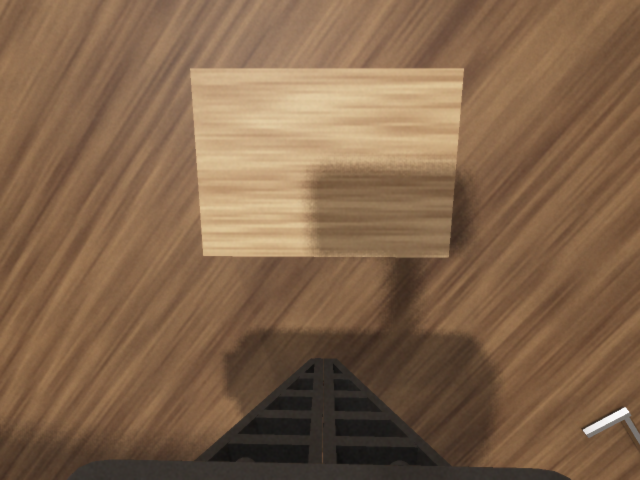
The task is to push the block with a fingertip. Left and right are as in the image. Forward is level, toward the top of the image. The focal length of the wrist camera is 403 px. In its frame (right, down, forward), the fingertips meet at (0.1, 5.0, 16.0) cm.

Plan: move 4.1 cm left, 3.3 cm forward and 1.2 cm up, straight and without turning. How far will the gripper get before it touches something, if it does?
All the way

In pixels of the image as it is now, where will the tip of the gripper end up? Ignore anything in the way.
(207, 297)
